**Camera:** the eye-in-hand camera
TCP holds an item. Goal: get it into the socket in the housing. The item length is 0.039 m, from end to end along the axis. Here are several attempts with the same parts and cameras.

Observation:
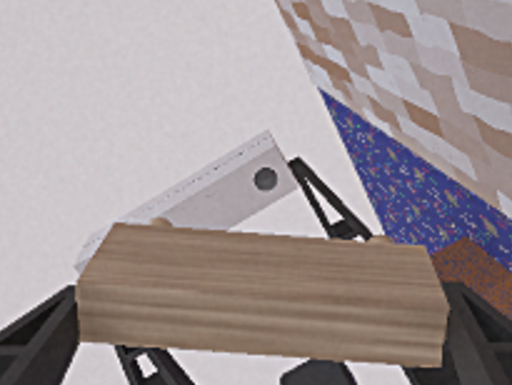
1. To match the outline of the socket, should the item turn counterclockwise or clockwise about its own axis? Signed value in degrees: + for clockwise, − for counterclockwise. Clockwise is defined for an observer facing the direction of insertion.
-34
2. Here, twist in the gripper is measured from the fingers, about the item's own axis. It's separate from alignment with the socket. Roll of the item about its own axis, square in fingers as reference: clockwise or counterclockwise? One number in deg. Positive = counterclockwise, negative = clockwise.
-5
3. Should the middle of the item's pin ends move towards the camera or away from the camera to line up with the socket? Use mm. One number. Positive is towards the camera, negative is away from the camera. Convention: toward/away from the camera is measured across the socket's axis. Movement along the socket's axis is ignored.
-5.7
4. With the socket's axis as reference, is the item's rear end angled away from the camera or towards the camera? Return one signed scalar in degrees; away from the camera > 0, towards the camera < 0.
4
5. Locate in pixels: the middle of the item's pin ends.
[270, 237]
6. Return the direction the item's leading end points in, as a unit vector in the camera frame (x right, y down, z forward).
[0.01, -0.39, 0.92]

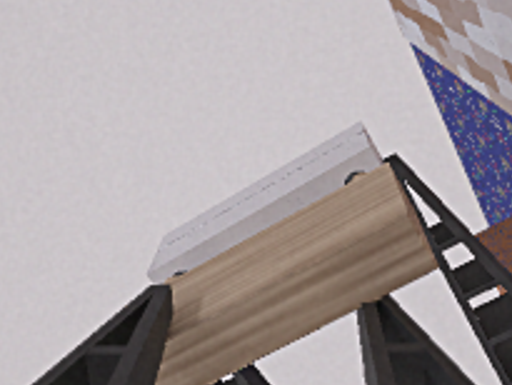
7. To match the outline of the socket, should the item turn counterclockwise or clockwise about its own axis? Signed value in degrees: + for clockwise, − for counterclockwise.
-1
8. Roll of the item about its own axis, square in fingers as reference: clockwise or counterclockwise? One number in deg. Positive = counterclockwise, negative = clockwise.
29
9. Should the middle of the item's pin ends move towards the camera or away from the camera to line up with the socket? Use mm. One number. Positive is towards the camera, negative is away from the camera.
-3.2
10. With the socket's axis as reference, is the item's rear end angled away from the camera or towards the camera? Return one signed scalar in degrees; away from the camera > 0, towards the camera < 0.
0
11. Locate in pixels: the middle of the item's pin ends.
[267, 236]
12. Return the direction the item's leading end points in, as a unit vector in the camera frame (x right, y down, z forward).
[0.01, -0.39, 0.92]

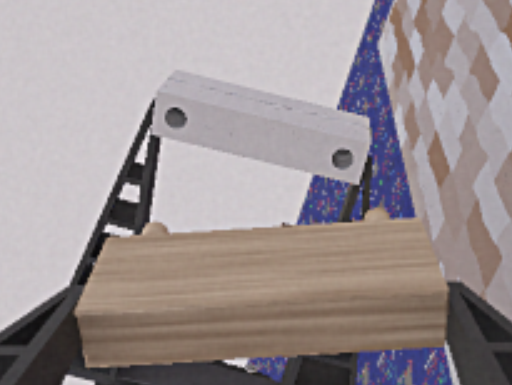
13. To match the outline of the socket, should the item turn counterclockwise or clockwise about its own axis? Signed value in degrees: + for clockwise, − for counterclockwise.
16
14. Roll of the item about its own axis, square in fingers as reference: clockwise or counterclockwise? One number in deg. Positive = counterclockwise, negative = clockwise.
2
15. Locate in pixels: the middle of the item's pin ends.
[266, 225]
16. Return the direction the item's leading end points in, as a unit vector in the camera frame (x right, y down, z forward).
[-0.02, -0.47, 0.88]

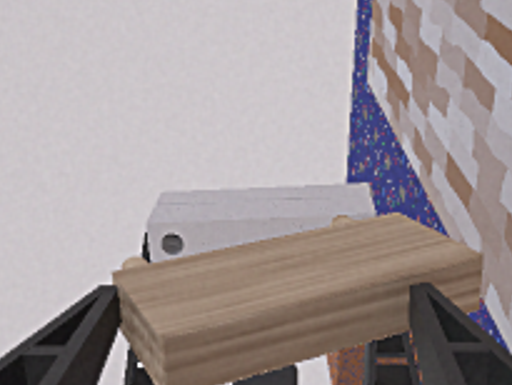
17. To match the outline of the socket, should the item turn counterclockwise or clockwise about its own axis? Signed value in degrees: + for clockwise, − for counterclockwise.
-2
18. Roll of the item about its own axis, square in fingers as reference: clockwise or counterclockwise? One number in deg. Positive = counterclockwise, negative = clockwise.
0
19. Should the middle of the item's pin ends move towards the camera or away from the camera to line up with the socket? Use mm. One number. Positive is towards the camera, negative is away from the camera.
-12.7
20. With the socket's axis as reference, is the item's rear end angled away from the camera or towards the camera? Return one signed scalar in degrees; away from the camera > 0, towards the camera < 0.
-7
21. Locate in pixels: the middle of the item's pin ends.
[242, 245]
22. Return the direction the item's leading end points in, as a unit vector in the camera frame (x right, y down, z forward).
[-0.46, -0.33, 0.82]

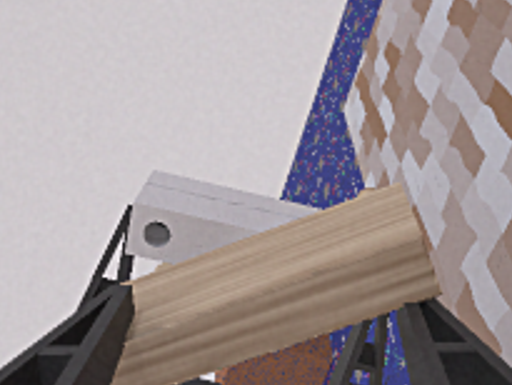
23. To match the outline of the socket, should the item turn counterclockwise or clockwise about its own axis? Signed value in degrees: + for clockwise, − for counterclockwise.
35
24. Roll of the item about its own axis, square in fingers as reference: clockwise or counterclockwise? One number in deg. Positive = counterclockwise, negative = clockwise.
21
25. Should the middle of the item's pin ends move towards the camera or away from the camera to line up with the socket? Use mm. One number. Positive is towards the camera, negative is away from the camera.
-6.8
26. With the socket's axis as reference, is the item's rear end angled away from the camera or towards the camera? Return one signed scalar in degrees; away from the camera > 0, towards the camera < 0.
0
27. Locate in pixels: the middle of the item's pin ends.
[265, 237]
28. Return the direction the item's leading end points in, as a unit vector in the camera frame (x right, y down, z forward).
[0.01, -0.39, 0.92]

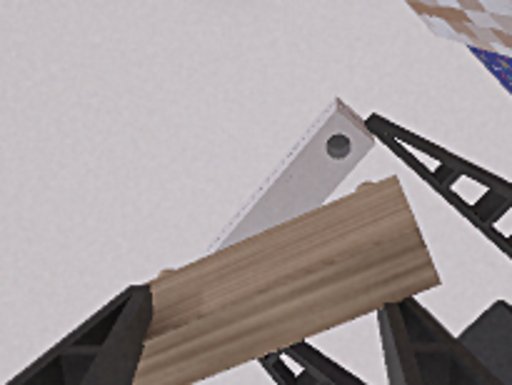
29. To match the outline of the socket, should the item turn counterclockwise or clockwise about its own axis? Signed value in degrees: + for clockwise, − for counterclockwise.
-25
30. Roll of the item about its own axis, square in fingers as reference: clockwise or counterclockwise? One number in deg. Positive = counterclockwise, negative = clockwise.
24
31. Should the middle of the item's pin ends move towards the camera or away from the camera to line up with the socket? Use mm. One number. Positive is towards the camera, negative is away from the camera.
-3.0
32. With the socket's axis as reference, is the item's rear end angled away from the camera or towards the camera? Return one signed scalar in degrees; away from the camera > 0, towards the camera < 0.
3
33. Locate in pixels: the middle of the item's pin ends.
[266, 237]
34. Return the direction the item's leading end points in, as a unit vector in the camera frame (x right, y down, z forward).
[0.01, -0.39, 0.92]

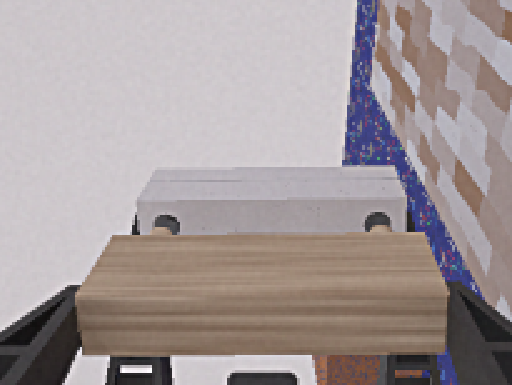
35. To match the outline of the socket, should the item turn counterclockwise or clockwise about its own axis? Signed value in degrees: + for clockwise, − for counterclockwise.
0
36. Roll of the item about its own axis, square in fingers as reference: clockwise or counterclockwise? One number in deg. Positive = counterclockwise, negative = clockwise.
0
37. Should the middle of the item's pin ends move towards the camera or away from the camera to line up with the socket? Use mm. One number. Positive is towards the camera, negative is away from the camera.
0.0
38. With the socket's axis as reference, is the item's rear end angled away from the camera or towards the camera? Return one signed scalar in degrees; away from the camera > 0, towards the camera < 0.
0
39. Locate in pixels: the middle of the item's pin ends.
[270, 237]
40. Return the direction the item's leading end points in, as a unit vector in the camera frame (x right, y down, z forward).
[0.01, -0.39, 0.92]

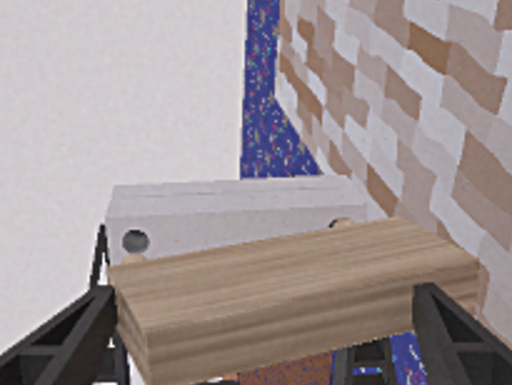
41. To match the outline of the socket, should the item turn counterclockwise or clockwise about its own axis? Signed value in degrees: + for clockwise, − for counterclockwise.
0
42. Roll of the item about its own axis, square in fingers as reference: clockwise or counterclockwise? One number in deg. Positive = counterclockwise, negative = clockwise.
0
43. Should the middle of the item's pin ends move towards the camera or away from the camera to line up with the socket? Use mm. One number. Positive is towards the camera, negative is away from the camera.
-2.9
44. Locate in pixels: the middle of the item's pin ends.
[243, 245]
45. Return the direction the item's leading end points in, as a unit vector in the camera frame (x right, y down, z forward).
[-0.41, -0.33, 0.85]
